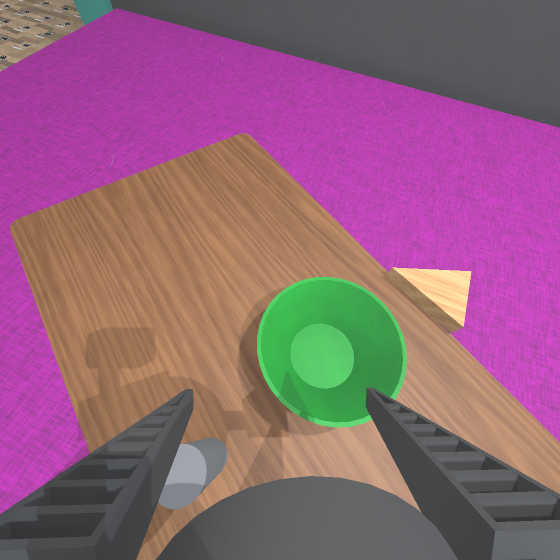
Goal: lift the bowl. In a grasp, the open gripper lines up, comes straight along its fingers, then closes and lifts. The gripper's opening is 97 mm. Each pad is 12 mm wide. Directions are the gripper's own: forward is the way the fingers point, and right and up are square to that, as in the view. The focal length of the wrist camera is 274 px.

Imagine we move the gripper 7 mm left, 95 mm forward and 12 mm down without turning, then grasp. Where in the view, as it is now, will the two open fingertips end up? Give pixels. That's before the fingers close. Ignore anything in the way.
(212, 353) and (320, 353)

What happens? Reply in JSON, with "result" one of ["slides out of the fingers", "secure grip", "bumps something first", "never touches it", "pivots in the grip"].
{"result": "pivots in the grip"}

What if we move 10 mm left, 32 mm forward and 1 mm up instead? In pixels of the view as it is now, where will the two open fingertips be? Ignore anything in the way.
(191, 370) and (335, 369)

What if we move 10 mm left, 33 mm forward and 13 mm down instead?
(191, 390) and (333, 389)

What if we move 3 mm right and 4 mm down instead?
(199, 406) and (371, 404)

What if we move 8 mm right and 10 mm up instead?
(207, 382) and (380, 381)
